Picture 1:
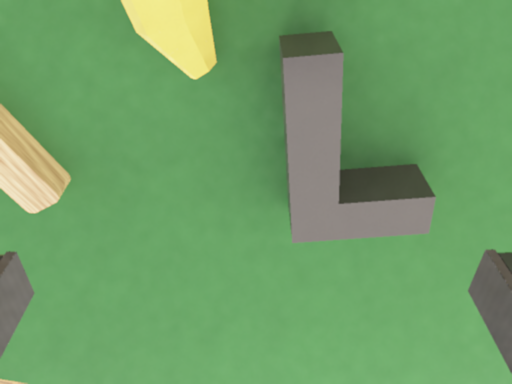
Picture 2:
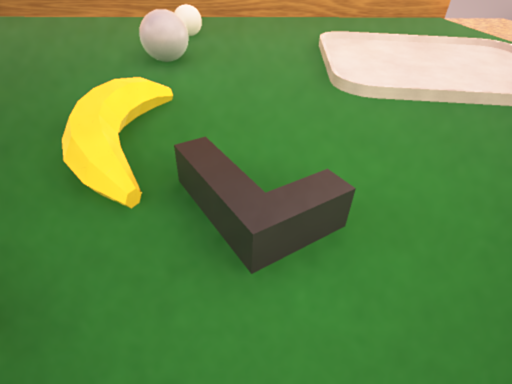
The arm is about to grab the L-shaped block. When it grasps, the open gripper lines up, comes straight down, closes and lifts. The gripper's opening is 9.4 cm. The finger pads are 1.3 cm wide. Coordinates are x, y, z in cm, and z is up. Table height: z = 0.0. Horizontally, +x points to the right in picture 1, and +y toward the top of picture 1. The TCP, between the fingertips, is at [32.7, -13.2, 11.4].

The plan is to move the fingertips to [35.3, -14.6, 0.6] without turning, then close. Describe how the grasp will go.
It's held firmly, and lifts cleanly.

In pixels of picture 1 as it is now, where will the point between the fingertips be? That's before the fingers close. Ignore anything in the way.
[312, 110]
